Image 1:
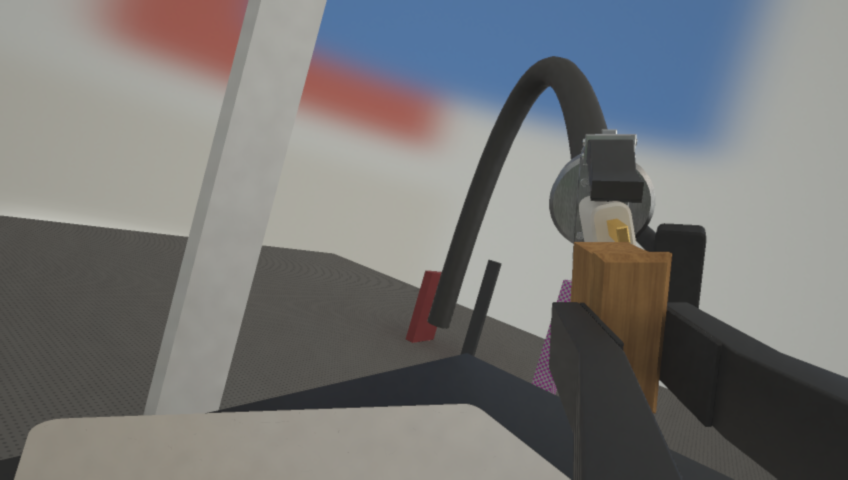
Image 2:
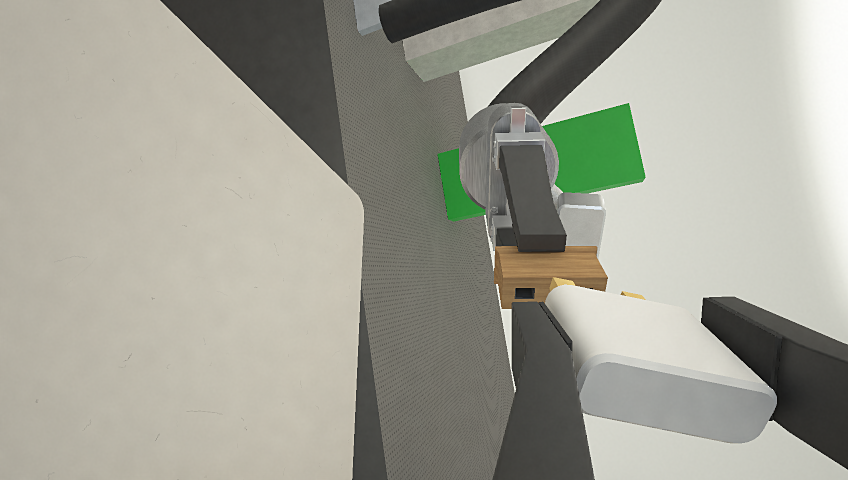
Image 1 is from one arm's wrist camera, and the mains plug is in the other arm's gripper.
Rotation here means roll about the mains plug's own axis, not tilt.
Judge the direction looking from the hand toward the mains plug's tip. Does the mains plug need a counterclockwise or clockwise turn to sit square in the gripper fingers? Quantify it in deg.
13 deg counterclockwise
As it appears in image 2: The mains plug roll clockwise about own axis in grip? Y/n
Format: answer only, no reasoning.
Yes
